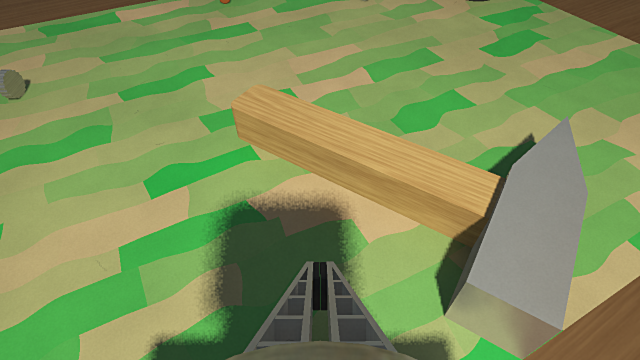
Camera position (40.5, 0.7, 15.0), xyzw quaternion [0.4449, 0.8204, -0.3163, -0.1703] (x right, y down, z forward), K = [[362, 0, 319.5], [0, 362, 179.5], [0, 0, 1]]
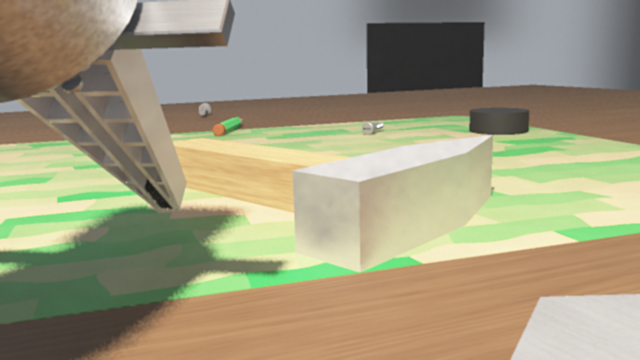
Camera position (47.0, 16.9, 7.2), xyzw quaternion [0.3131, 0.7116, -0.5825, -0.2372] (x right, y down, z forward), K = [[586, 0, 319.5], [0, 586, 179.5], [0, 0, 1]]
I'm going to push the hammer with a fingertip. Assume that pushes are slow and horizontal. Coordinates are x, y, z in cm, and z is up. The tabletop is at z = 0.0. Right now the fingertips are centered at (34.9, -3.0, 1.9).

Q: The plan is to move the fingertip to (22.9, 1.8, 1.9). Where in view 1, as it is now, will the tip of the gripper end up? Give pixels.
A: (518, 147)

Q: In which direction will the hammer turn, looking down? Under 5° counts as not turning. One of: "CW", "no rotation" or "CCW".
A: CW

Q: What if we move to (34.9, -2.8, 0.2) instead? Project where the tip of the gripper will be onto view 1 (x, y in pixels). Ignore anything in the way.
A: (323, 296)

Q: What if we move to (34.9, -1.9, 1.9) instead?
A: (345, 291)

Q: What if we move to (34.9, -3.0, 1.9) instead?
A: (319, 277)

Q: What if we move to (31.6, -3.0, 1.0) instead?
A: (358, 231)

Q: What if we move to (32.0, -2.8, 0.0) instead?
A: (357, 250)

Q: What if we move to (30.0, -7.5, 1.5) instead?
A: (299, 164)

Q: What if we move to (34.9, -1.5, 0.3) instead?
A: (351, 313)
